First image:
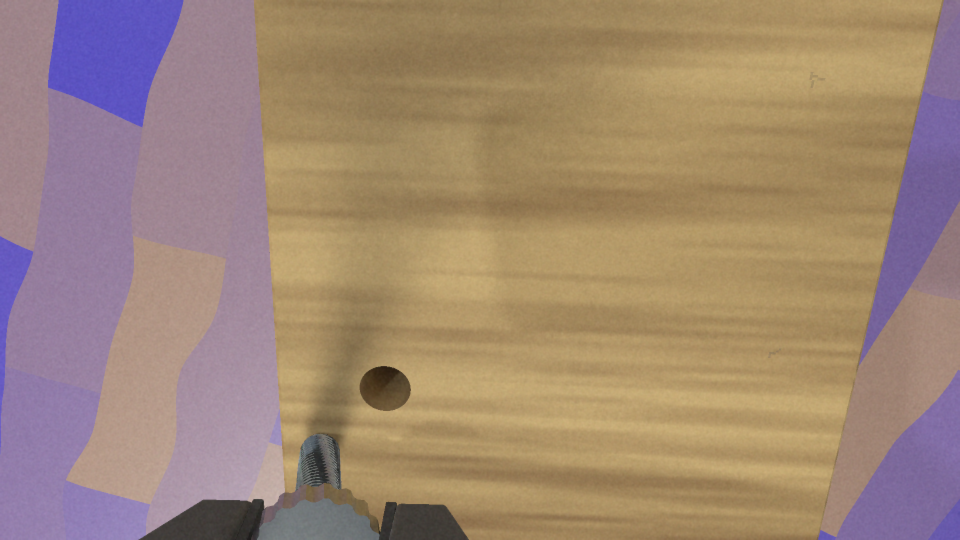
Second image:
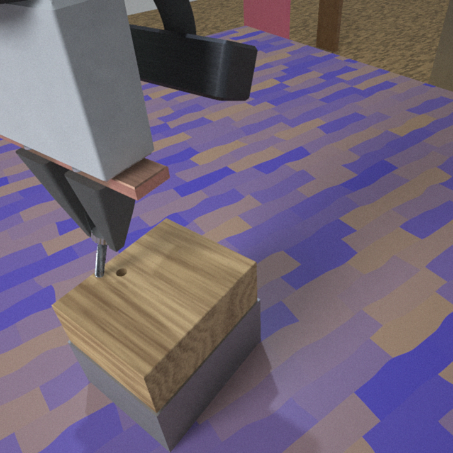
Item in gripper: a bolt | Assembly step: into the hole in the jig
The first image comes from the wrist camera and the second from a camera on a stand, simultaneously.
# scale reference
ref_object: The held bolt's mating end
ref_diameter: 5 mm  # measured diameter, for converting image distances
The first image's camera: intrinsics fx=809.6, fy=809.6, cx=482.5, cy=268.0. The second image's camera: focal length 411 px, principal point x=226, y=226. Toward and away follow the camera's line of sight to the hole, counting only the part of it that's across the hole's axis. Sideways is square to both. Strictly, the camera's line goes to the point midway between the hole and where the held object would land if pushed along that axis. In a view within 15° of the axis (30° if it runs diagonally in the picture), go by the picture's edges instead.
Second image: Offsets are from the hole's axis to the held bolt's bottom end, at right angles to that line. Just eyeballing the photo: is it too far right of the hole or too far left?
It's too far left.

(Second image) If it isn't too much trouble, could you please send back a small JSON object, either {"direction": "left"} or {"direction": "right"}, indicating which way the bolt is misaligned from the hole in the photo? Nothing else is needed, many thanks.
{"direction": "left"}

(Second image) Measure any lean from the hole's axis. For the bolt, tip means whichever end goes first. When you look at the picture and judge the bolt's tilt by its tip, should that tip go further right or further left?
The tip should go further right.

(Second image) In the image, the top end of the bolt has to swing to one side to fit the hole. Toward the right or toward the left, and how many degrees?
Toward the left, 19°

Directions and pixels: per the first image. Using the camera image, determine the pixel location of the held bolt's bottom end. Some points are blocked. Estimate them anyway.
x=319, y=451

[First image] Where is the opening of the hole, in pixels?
x=385, y=388

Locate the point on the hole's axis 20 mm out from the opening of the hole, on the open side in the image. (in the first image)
x=359, y=491

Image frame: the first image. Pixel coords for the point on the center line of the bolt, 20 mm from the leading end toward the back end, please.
x=317, y=517

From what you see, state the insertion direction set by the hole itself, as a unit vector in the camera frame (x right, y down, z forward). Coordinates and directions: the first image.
[0.01, -0.37, 0.93]

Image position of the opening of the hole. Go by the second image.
x=121, y=272

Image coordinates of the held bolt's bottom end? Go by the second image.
x=99, y=274

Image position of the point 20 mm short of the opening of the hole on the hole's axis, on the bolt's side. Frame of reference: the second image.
x=112, y=246

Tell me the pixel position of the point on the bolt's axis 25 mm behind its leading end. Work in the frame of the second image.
x=103, y=239

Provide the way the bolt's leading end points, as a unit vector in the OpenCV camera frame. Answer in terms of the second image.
[-0.25, 0.79, 0.55]

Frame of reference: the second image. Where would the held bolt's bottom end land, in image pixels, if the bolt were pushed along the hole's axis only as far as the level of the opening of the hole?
x=99, y=275

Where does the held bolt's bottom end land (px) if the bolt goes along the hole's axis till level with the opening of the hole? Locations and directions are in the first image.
x=321, y=447

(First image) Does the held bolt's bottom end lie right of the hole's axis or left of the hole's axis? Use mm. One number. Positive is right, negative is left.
-5.4

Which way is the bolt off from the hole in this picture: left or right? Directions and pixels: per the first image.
left
